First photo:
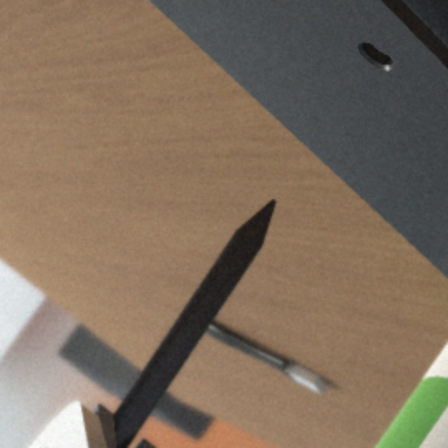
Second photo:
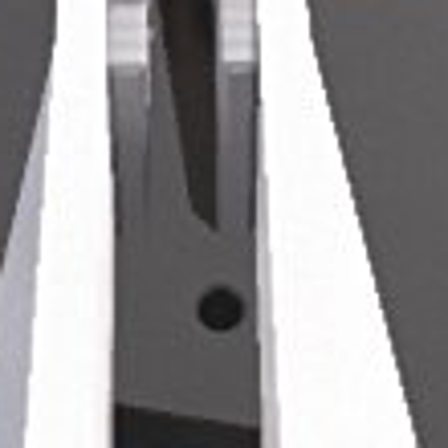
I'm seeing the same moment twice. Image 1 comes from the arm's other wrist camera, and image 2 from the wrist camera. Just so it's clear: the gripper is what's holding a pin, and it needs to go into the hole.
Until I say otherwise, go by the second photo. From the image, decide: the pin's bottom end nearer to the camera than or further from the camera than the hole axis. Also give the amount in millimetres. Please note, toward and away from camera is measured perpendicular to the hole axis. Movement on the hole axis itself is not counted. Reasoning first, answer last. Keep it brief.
The second photo: leading end at (216, 228), hole at (219, 308)
The first photo: leading end at (274, 200), hole at (375, 56)
Let g be the gap along the axis, d the offset away from the second photo's camera, and s the offset to the right in the second photo
s ≈ 0.0 mm
In the second photo it looks 6.6 mm out along the axis: 0.37 g + 0.93 d = 6.6
In the first photo it looks 19.6 mm out along the axis: 0.92 g + 0.39 d - 0.07 s = 19.6
Solving: g = 22.0 mm, d = -1.7 mm
So: nearer, 1.7 mm
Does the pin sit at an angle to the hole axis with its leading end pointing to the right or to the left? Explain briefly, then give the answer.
Leading end at (216, 228)
30 mm back along its center line: (191, 55)
If it were straight, that would be at (208, 54)
The difference has a component of 16.4 px to the left
At about 14.4 px/mm, that's 16.4 / 14.4 = 1.1 mm
Its back end leans asin(1.1 / 30) = 2° that way, so its leading end points to the right
So: right
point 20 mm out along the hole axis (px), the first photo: (280, 188)
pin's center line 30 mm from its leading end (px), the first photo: (133, 412)
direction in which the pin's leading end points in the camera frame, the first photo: [0.56, -0.83, 0.08]
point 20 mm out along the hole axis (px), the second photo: (215, 220)
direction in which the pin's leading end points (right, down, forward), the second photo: [0.06, 0.46, 0.88]
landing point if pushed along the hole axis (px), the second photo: (220, 324)
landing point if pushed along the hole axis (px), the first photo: (380, 53)
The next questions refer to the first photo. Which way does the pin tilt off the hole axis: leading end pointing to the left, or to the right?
left
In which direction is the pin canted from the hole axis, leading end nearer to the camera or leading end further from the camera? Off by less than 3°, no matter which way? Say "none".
none
